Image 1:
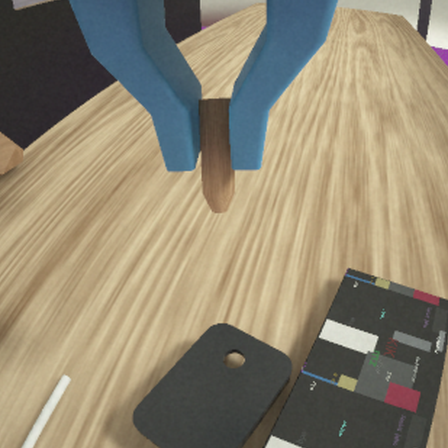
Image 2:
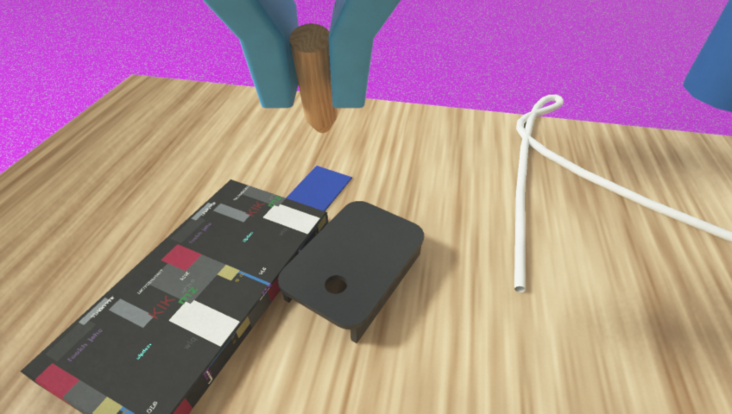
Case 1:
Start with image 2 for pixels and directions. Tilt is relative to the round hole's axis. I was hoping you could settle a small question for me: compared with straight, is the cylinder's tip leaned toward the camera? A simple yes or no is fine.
No
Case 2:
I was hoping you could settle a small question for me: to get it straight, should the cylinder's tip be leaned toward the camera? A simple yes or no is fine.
Yes
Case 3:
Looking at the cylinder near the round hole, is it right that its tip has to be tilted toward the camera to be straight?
Yes
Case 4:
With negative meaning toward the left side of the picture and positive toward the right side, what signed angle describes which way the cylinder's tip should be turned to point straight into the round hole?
-2°
